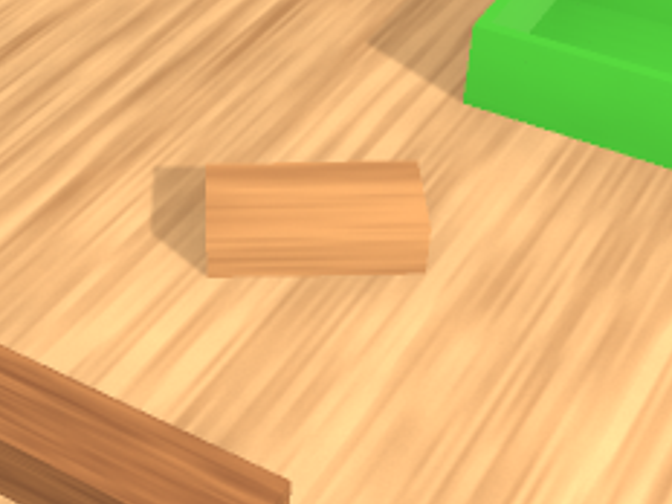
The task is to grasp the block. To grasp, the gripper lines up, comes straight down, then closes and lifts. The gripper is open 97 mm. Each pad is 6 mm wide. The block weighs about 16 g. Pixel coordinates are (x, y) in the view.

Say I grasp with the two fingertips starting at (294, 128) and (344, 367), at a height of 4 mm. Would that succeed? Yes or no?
Yes
